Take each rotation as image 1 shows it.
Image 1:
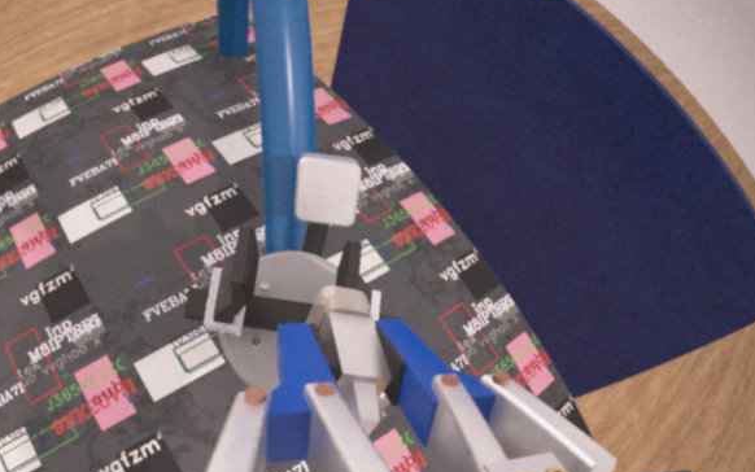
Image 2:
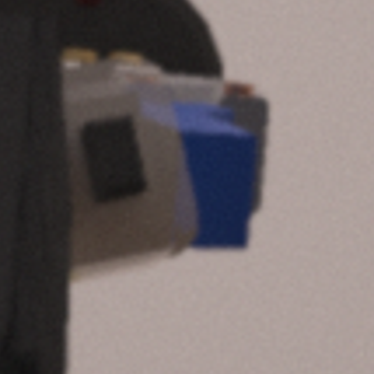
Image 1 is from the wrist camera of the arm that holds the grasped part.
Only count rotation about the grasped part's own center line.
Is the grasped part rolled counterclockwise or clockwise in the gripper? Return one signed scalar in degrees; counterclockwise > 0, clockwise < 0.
-12
